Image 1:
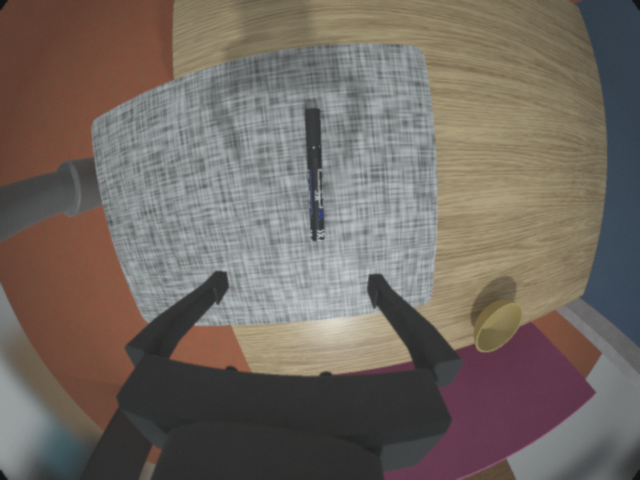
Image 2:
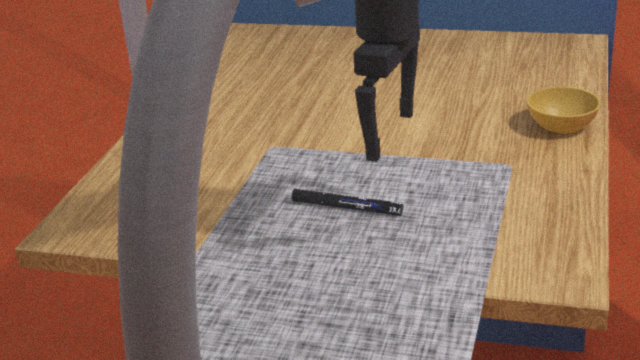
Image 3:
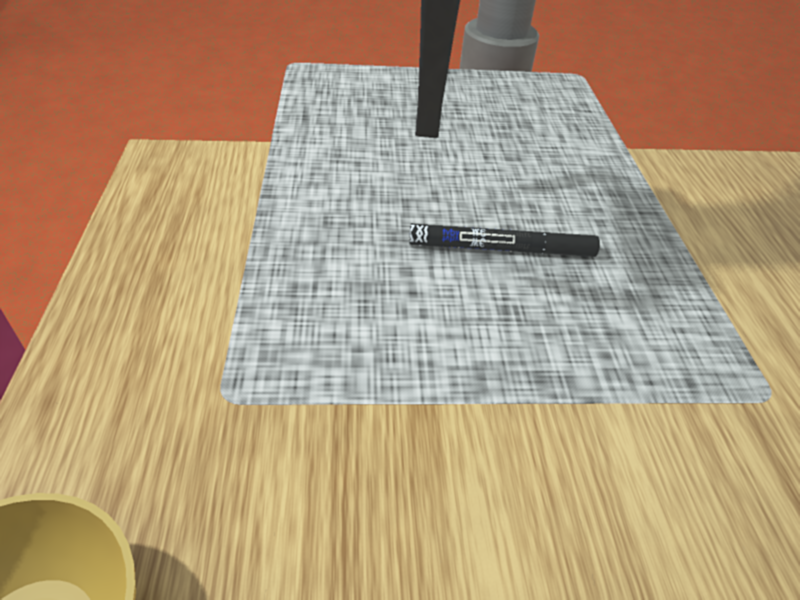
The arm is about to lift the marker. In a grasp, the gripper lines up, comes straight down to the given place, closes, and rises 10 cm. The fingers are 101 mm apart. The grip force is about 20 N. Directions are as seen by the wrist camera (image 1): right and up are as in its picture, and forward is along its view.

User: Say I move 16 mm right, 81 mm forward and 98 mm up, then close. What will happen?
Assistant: It's held firmly, and lifts cleanly.
